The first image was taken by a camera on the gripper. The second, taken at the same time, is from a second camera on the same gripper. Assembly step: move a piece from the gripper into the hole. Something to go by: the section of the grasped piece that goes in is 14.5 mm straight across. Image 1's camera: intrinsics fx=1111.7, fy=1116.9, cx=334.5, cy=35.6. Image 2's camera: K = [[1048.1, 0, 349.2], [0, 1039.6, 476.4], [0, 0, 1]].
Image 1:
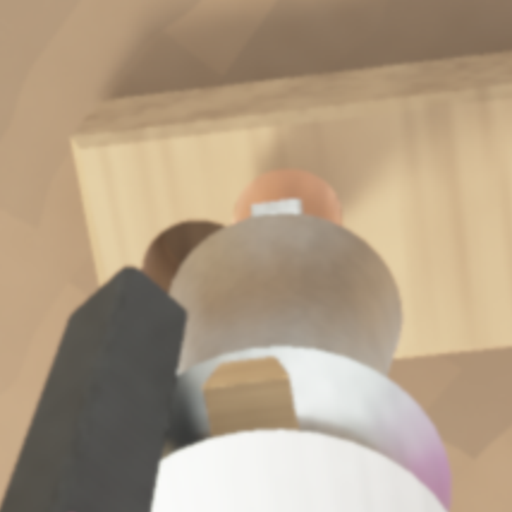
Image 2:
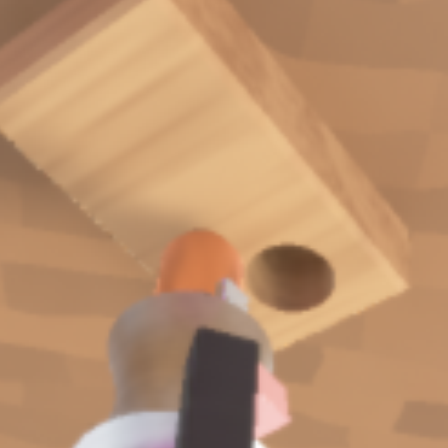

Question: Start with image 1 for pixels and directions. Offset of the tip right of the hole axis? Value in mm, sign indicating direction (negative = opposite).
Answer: 9.2

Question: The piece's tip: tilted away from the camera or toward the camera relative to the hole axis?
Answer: toward

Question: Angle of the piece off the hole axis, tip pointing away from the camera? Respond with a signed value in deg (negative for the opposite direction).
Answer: -3

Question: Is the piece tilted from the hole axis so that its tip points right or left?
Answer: left

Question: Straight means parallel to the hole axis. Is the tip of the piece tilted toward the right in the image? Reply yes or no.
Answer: no

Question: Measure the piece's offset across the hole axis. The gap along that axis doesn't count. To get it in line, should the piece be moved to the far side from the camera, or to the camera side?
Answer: To the far side from the camera, 13.5 mm.
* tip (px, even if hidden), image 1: (288, 207)
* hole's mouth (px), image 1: (200, 275)
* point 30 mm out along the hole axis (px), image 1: (160, 395)
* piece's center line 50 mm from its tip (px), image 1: (280, 455)
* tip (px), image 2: (203, 255)
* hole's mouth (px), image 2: (290, 279)
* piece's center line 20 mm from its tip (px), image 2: (194, 327)
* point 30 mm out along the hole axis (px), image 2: (280, 401)
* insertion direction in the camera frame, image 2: [0.02, -0.79, 0.61]
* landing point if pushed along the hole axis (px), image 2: (204, 251)
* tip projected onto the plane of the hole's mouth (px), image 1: (288, 203)

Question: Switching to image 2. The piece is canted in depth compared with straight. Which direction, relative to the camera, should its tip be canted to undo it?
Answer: Toward the camera

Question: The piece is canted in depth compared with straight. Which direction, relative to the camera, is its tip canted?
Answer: Away from the camera
